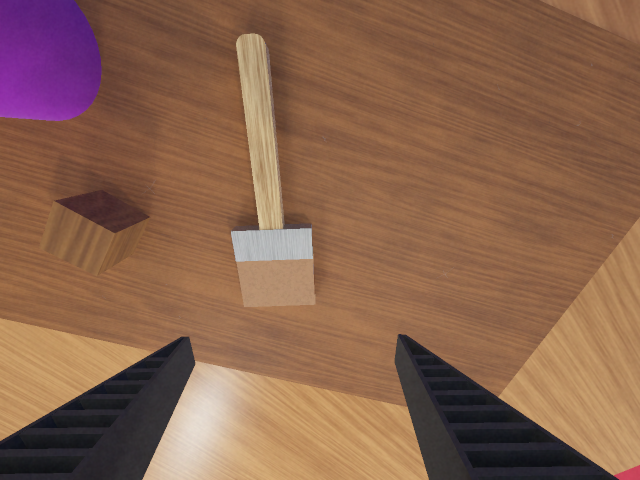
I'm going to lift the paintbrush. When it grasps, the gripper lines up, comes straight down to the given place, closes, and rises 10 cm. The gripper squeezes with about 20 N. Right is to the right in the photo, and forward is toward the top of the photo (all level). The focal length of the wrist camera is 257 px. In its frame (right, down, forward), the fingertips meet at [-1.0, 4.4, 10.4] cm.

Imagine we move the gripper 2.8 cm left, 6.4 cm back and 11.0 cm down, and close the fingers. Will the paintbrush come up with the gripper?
No
